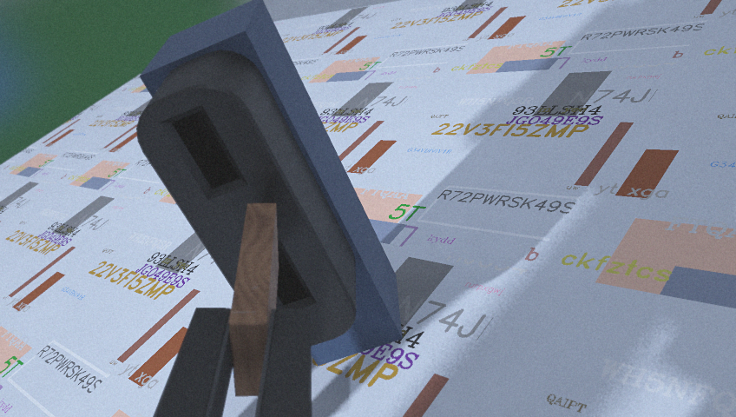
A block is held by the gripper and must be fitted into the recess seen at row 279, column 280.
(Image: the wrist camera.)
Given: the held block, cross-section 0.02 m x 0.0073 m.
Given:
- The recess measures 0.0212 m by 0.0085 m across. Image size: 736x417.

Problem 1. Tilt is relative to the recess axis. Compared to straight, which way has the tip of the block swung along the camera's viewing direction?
Away from the camera

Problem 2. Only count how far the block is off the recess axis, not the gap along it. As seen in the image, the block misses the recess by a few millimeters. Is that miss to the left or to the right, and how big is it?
To the left, 6.6 mm

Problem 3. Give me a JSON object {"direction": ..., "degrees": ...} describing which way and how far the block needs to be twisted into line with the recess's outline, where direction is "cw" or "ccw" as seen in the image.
{"direction": "ccw", "degrees": 24}

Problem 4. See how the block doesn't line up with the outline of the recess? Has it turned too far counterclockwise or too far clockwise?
clockwise

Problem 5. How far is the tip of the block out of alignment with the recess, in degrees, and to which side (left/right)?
3 degrees, left

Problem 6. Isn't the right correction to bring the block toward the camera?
No
